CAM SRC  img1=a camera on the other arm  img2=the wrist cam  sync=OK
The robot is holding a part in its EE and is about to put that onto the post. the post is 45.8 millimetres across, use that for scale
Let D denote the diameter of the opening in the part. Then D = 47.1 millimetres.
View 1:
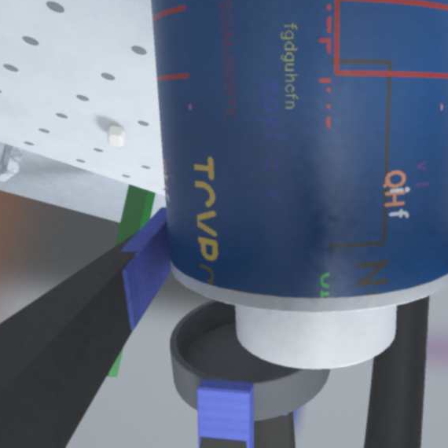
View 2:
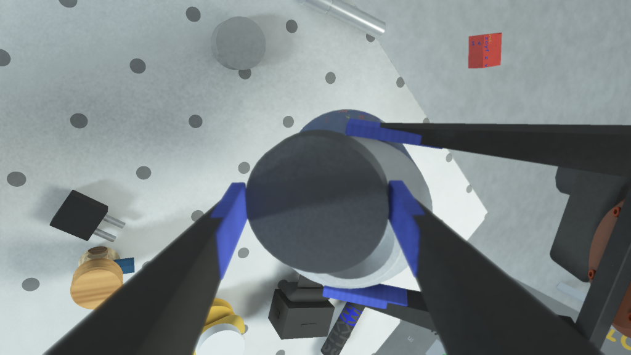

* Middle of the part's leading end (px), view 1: [251, 330]
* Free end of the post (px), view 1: [315, 329]
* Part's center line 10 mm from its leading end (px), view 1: [253, 356]
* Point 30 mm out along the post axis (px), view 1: [315, 419]
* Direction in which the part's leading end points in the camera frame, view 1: [0.01, -0.93, -0.37]
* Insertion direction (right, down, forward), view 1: [0.00, -0.97, -0.24]
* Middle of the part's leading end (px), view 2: [321, 196]
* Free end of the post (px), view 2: [348, 240]
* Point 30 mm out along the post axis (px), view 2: [350, 281]
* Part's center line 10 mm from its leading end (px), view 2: [315, 205]
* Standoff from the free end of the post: 7.2 mm
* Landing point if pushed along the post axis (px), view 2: [321, 189]
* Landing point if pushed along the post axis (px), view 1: [251, 310]
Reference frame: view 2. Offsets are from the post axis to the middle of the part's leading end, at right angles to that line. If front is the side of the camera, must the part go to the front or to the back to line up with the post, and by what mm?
To the back, 21.9 mm.
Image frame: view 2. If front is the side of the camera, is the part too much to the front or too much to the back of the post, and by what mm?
Too much to the front, 21.9 mm.
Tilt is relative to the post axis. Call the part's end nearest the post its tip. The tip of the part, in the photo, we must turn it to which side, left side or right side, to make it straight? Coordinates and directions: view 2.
left
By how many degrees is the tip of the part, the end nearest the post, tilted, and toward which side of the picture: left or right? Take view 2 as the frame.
8° to the right
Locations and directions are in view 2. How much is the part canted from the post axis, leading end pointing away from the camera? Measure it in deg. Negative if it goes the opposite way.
1
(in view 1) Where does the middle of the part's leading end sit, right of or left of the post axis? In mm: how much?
Left, 19.6 mm
